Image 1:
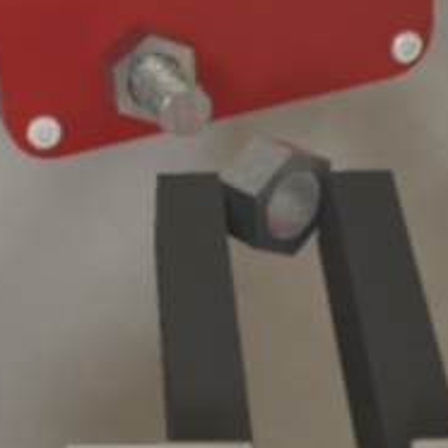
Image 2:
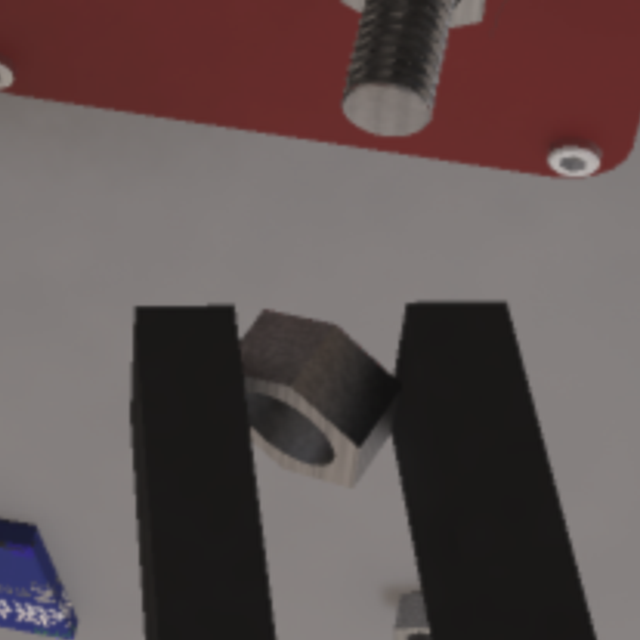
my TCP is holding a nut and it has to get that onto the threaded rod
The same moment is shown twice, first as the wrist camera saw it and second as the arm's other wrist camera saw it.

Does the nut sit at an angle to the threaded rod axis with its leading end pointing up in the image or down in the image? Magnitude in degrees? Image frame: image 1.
Down, 1 degree
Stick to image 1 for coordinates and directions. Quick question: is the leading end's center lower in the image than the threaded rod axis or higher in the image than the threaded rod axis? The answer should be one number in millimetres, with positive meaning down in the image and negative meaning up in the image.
0.0
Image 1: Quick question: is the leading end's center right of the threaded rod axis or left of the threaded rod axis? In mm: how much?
Left, 0.2 mm
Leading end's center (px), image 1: [255, 186]
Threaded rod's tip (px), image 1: [186, 113]
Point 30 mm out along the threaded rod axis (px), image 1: [271, 201]
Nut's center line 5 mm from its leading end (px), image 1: [283, 200]
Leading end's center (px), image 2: [331, 366]
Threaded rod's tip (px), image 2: [385, 112]
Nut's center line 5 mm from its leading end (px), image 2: [298, 412]
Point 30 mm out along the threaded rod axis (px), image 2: [317, 416]
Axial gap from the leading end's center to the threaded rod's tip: 25.4 mm
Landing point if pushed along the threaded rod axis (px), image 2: [387, 112]
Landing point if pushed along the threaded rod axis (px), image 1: [185, 113]
